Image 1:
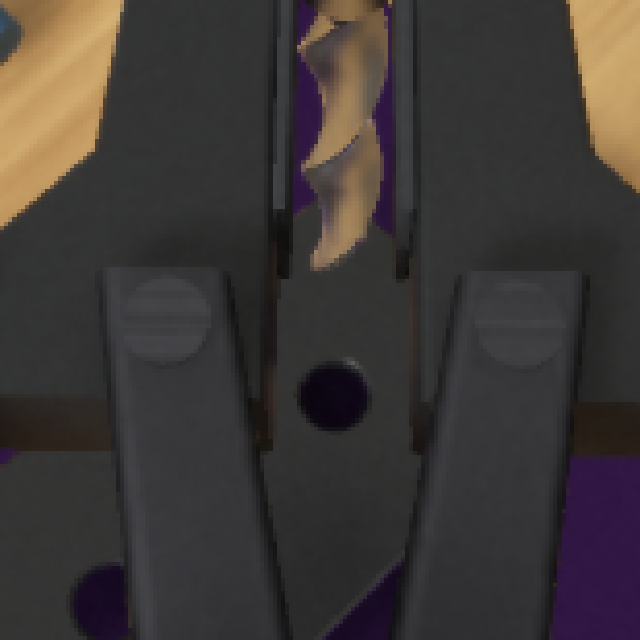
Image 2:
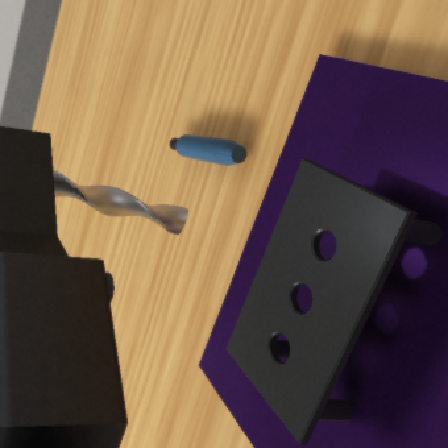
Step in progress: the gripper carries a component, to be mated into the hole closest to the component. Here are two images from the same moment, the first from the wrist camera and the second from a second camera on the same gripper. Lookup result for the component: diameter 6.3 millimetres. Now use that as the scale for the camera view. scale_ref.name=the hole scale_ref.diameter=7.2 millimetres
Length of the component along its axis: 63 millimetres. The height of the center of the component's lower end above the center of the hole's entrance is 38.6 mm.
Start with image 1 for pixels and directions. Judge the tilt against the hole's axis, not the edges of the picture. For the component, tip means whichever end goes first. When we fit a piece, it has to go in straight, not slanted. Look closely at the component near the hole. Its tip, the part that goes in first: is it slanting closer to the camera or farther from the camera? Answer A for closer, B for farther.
A
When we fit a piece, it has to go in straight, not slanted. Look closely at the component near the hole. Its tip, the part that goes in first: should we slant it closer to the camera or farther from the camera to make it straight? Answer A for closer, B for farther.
B
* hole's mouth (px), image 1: (335, 393)
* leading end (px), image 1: (339, 245)
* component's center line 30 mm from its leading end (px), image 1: (344, 28)
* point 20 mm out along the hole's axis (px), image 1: (335, 325)
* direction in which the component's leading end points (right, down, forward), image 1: [-0.01, 0.64, 0.77]
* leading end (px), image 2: (182, 221)
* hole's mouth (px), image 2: (323, 244)
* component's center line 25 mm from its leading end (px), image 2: (76, 191)
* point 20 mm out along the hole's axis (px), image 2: (253, 234)
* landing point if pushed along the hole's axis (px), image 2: (324, 243)
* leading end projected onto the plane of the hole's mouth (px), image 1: (337, 392)
